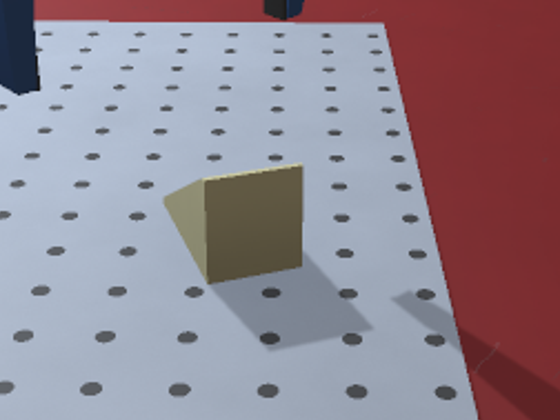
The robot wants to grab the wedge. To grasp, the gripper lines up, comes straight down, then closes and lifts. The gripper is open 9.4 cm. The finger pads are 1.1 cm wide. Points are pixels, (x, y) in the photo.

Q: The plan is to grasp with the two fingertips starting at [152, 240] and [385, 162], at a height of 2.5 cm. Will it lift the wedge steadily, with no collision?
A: Yes.
